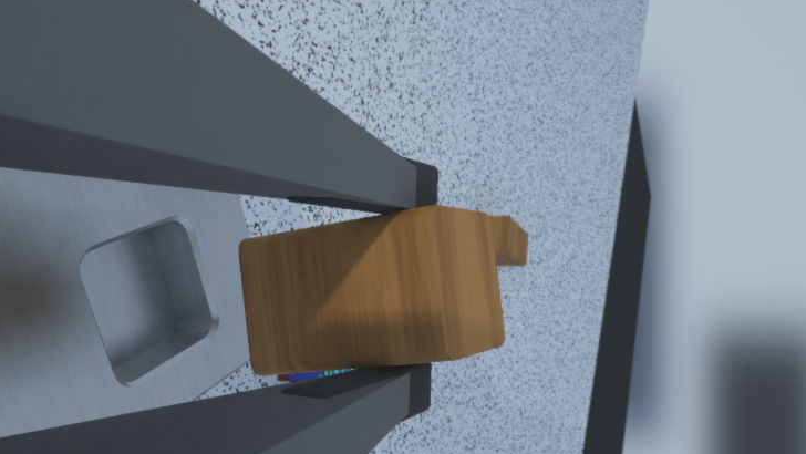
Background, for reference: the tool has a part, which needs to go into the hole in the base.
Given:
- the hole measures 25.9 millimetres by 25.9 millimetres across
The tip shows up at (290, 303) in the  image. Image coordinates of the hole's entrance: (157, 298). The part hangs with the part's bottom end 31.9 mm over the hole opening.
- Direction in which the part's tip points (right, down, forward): [-0.92, 0.12, 0.38]
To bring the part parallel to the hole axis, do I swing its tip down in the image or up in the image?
Up
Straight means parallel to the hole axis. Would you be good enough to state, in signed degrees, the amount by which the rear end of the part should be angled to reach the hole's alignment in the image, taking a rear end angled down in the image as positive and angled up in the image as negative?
+6°
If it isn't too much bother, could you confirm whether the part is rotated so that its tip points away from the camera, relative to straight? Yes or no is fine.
Yes
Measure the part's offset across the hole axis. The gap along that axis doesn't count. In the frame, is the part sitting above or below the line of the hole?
Below
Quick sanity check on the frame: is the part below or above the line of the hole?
Below
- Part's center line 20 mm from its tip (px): (387, 291)
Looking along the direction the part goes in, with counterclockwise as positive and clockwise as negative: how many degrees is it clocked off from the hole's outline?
-20°
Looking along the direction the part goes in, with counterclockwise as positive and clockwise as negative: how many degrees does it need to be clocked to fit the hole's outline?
20°
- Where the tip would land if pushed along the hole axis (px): (153, 302)
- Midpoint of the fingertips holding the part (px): (415, 288)
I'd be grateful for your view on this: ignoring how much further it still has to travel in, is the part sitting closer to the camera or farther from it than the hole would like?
closer
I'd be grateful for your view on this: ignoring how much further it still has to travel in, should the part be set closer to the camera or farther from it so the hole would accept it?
farther
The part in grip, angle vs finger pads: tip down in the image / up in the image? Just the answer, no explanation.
Down
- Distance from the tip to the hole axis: 1.2 mm
